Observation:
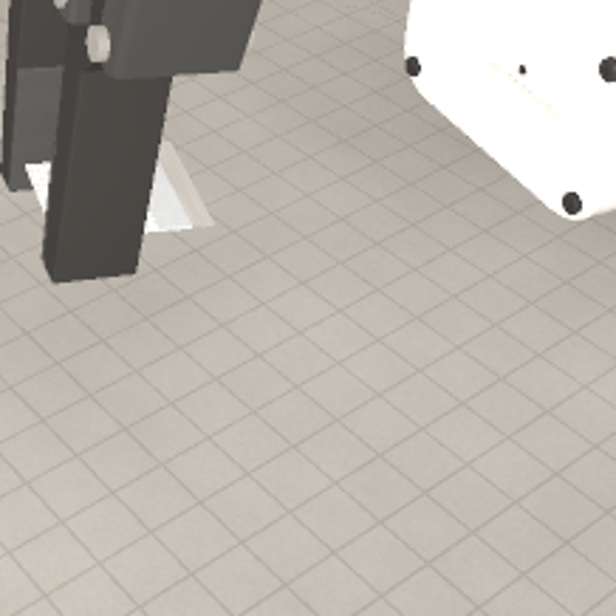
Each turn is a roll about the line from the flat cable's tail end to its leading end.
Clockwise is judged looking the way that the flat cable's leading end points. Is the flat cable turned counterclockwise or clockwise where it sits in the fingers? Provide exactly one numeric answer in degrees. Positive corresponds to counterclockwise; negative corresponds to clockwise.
-6

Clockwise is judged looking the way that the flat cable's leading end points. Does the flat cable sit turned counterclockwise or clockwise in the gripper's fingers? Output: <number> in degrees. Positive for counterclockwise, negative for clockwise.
-6

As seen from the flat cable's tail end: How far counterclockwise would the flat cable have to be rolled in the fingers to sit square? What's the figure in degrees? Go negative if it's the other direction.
6
